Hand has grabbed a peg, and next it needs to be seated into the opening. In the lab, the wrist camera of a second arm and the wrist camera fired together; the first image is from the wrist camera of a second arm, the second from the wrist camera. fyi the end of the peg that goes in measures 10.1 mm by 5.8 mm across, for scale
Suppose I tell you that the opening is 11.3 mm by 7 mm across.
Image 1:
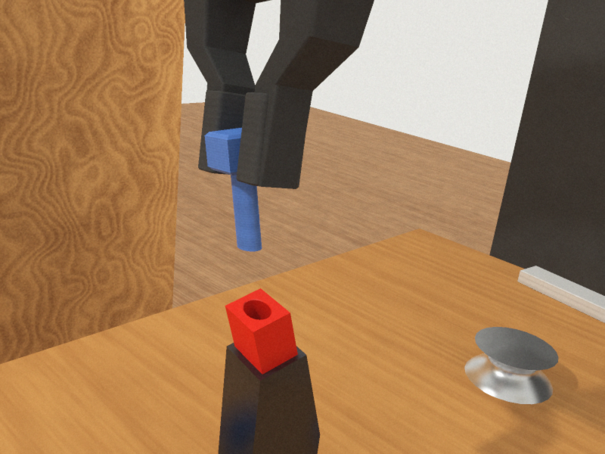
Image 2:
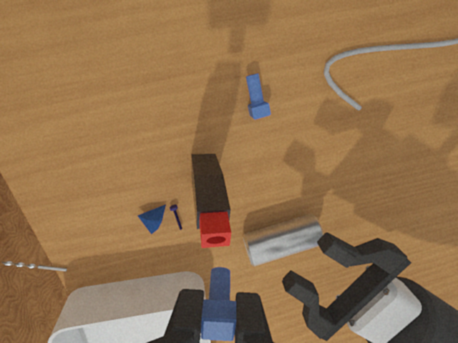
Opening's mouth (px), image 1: [257, 309]
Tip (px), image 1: [249, 246]
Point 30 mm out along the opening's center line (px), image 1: [238, 221]
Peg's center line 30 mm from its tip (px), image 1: [240, 140]
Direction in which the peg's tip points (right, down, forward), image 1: [0.06, 0.96, 0.26]
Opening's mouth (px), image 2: [216, 240]
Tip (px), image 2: [220, 271]
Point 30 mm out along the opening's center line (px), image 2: [223, 289]
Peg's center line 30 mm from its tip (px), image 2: [218, 325]
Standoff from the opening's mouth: 20.9 mm
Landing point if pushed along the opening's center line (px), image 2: [216, 238]
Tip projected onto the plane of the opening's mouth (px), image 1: [261, 306]
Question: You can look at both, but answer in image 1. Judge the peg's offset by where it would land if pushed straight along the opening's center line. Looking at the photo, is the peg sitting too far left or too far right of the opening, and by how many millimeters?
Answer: Too far right, 1.5 mm
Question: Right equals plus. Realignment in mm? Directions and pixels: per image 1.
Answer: -1.5 mm
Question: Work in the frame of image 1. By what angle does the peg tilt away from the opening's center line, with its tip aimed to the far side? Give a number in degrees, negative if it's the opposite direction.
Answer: -13.6
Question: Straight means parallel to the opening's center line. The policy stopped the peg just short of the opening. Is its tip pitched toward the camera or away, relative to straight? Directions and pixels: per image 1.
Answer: Its tip is pitched toward the camera.
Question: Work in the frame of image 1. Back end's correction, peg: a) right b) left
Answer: b
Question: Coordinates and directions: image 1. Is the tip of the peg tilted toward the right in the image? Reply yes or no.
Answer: no
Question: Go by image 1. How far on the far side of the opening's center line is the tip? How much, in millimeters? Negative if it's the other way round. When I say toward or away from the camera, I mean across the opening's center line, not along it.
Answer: 0.9
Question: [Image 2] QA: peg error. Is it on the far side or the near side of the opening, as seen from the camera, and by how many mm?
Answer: Near side, 1.7 mm
